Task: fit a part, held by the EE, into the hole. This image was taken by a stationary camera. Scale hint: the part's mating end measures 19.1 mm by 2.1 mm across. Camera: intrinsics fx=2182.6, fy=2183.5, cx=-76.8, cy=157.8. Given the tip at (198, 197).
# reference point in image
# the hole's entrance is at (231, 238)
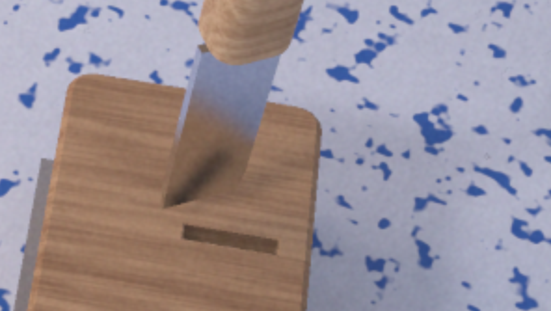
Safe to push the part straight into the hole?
No. Turn the part 30.0° clockwise, as seen from its upper end. Shift the part 9.1 mm right and 4.0 mm to the near side. Then push it straight in.

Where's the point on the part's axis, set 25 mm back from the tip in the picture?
(217, 131)

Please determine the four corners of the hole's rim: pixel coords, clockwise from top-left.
(185, 223), (279, 238), (277, 253), (183, 237)

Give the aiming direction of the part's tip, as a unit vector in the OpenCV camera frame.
[-0.05, 0.58, 0.82]

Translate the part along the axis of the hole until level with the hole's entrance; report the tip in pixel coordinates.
(194, 214)

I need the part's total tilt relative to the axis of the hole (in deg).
2.0
